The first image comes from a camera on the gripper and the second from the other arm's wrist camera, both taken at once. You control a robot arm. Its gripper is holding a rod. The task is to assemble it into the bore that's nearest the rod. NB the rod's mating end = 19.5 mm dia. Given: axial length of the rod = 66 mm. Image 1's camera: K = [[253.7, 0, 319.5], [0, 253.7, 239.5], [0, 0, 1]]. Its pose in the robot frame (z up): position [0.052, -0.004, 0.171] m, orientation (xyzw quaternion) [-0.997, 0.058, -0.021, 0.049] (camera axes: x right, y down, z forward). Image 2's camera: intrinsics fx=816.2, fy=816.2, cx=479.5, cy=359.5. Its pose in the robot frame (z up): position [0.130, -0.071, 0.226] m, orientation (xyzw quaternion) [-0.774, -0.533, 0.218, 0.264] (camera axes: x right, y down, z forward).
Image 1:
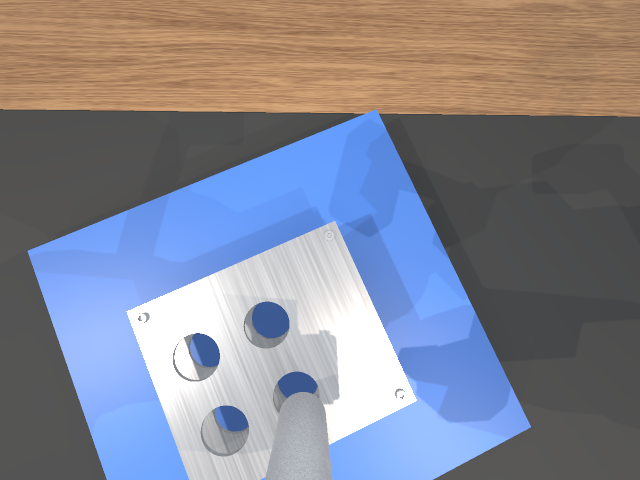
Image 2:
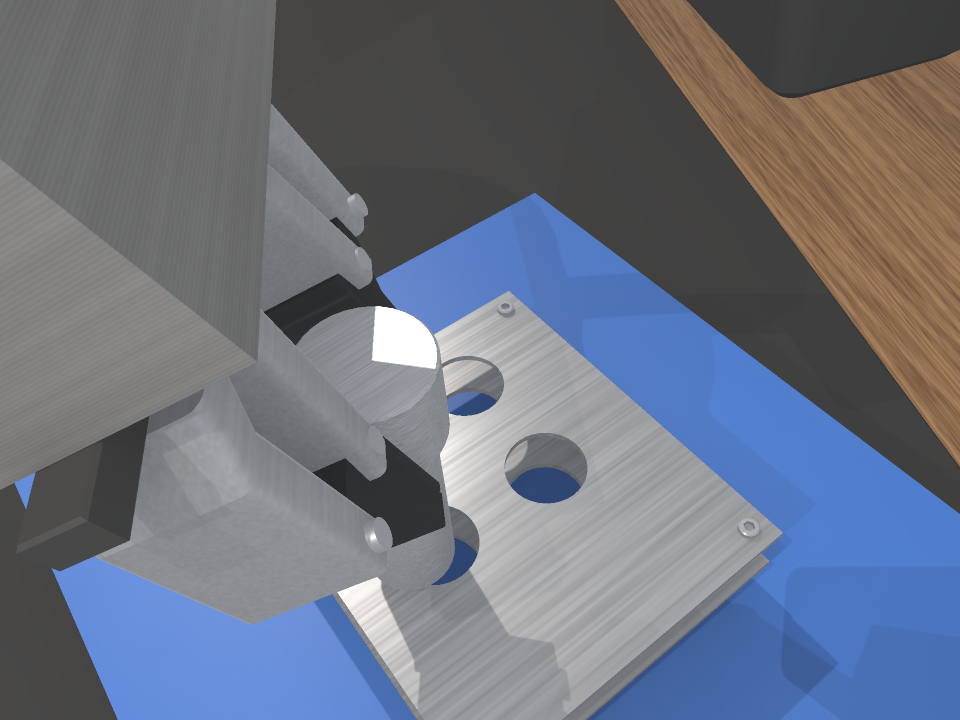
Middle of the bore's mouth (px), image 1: [296, 396]
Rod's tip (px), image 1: [302, 416]
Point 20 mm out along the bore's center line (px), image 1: [293, 424]
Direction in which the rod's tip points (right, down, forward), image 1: [-0.04, 0.10, 0.99]
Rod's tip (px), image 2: [411, 549]
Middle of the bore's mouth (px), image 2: [435, 543]
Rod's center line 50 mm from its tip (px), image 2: [378, 419]
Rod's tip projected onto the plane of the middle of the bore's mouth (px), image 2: [414, 560]
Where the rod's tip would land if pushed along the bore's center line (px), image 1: [302, 409]

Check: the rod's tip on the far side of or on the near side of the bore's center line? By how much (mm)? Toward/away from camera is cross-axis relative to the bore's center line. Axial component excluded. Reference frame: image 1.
Far side, 5 mm

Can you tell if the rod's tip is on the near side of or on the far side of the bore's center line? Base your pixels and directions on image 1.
Far side

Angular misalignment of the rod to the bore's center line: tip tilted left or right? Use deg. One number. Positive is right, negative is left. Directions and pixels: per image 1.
0

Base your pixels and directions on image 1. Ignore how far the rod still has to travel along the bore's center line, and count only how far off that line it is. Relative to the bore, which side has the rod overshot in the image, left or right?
Right

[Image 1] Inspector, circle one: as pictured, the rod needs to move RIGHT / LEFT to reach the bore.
Left

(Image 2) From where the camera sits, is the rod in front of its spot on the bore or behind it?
in front

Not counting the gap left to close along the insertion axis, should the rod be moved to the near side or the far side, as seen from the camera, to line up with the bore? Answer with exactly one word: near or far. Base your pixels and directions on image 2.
far
